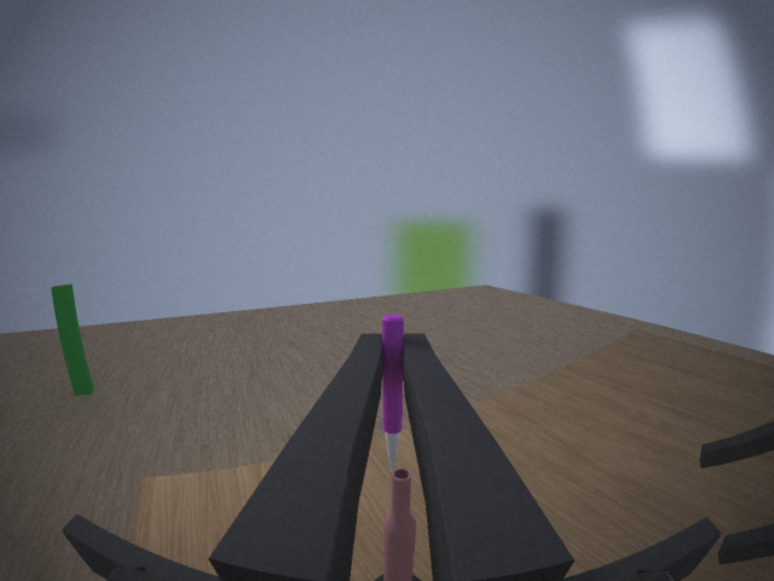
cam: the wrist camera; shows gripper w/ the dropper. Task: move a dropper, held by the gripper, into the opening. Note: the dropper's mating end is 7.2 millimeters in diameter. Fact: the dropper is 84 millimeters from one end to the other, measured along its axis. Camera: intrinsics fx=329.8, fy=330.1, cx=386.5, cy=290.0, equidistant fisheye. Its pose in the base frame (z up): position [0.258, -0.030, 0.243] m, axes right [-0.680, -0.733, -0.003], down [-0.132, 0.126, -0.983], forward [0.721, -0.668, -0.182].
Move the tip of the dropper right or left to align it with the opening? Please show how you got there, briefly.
Tip at (392, 472), opening at (401, 473)
Gap along the axis ≈ 1.3 mm
Pushed straight in, it lands at (392, 473)
Its miss has a component of 9.2 px left
Scale that way ≈ 1.95 px/mm
Offset = 9.2 / 1.95 = 4.7 mm
Answer: Right
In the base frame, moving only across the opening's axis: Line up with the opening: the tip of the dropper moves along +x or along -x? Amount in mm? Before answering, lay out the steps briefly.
Move right ≈ 4.7 mm, along [-0.71, -0.71, 0.00]
Move farther from the camera ≈ 0.0 mm, along [0.71, -0.71, 0.00]
x: 4.7 × -0.71 + 0.0 × 0.71 = -3.3 mm
Answer: 3.3 mm -x
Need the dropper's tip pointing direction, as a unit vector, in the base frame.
[0.00, 0.00, -1.00]
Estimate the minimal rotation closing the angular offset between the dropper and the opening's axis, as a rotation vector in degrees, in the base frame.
[0, 0, 0]
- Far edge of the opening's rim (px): (401, 469)
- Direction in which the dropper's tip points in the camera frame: [0.00, 0.98, 0.18]
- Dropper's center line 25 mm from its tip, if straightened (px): (392, 434)
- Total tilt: 0°
